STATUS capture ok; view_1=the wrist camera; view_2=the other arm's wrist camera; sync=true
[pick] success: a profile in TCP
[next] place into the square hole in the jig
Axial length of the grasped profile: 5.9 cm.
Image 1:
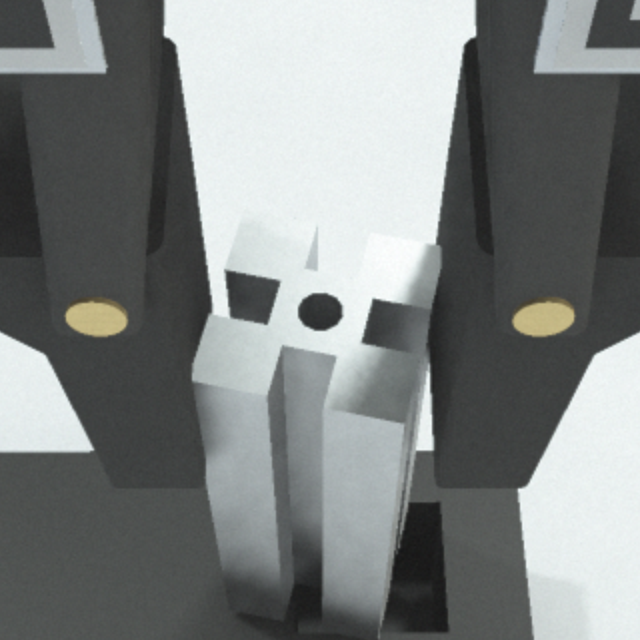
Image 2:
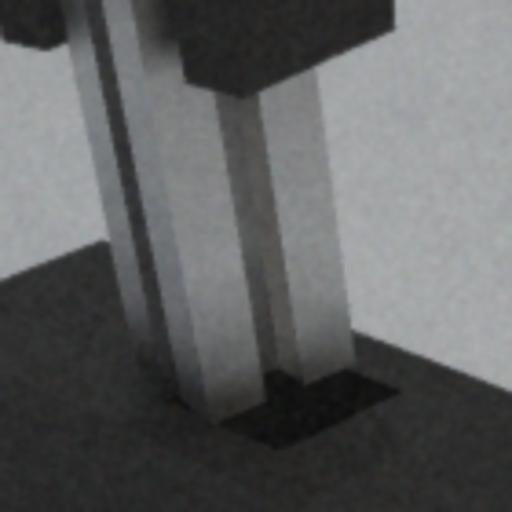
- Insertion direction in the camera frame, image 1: [0.01, 0.57, 0.82]
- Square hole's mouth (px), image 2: [283, 395]
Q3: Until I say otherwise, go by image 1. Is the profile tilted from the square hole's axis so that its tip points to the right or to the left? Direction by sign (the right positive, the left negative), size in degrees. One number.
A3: -1
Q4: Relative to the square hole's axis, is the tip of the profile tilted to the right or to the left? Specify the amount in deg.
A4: 1° left
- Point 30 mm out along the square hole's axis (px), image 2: [268, 162]
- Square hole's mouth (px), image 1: [370, 565]
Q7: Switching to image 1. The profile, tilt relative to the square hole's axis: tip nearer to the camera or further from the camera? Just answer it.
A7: Further
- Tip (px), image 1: [320, 557]
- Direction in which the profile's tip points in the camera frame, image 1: [0.00, 0.47, 0.88]
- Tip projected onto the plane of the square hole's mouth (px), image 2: [245, 379]
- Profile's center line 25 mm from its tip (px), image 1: [320, 475]
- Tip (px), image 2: [243, 361]
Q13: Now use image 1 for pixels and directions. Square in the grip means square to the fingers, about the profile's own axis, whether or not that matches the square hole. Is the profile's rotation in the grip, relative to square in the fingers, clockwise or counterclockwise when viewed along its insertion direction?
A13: Clockwise
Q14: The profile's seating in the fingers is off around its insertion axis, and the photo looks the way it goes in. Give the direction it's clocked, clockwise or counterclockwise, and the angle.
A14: clockwise, 13°
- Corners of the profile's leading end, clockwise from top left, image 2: [135, 361], [272, 305], [356, 363], [211, 424]
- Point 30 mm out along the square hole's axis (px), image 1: [377, 441]
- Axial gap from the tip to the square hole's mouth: 0.25 cm
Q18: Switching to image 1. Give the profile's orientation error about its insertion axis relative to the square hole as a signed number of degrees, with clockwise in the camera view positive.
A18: 13°
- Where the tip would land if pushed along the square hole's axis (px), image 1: [320, 566]
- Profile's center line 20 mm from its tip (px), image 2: [218, 217]
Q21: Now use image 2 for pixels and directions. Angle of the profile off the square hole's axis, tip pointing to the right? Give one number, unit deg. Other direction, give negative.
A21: 5
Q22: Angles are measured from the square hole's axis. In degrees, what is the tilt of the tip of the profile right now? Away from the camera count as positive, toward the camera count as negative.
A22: +5°
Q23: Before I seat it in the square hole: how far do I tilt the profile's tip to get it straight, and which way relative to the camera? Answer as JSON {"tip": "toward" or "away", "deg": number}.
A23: {"tip": "toward", "deg": 5}
